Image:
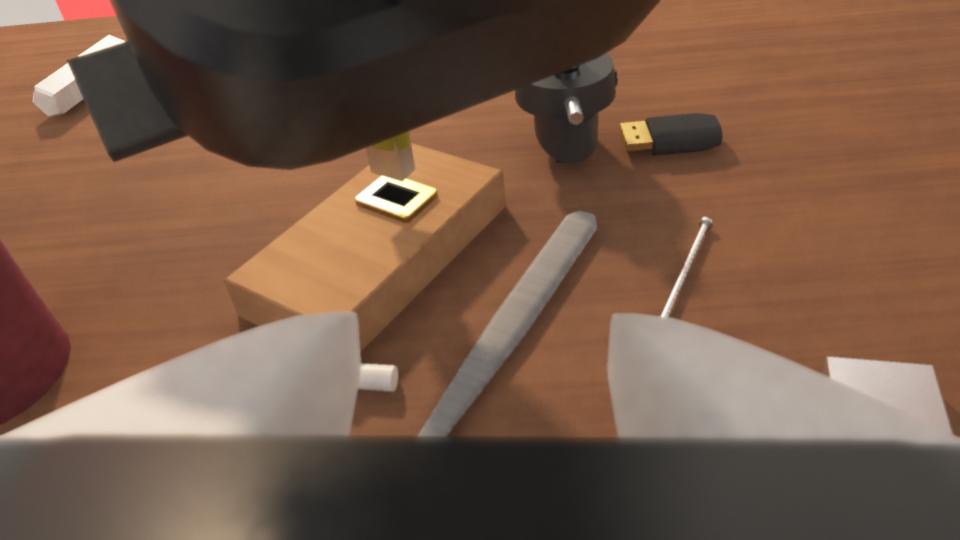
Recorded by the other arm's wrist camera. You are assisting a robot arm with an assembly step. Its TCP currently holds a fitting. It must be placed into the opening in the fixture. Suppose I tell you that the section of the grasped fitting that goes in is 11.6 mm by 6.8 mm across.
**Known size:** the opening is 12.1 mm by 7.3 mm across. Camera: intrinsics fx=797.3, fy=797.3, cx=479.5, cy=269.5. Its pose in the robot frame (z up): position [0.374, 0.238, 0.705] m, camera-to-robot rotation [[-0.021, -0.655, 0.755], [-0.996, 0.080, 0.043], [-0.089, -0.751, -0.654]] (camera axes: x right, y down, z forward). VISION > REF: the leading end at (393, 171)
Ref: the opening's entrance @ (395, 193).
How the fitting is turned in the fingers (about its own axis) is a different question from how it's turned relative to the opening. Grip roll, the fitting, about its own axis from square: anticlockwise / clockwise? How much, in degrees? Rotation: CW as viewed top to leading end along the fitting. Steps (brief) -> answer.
Across its leading end, its midline runs from (378, 167) to (408, 176)
Square in the fingers, that would run from (386, 162) to (400, 180)
So it's rolled about 32° anticlockwise
=> 32° anticlockwise

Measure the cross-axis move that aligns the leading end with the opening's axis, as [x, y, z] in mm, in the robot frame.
[1.9, 0.9, 0.0]

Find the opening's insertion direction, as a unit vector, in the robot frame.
[0.00, 0.00, -1.00]

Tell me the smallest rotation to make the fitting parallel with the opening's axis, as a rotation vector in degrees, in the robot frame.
[0, 3, 0]

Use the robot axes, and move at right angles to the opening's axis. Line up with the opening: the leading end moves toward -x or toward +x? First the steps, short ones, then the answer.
Move to the right ≈ -0.6 mm, along [0.17, -0.99, 0.00]
Move further from the camera ≈ 2.0 mm, along [0.99, 0.17, 0.00]
x: -0.6 × 0.17 + 2.0 × 0.99 = 1.9 mm
=> +x

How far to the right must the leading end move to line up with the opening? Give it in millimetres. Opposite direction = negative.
-0.6

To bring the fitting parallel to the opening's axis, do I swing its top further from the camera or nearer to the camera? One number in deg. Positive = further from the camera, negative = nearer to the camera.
3

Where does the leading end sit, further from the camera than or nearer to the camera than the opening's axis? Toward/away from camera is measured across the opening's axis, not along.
nearer

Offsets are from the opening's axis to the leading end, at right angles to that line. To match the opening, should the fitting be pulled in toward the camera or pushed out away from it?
Pushed out

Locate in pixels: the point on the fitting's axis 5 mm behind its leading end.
(390, 157)

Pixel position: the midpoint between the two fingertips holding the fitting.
(379, 111)

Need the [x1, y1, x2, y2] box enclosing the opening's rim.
[373, 182, 418, 205]

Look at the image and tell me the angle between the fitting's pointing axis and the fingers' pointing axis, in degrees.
40

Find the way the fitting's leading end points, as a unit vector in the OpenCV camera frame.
[0.08, 0.72, 0.69]

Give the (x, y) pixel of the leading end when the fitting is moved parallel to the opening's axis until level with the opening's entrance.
(398, 197)

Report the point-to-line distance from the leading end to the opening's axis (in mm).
2.1
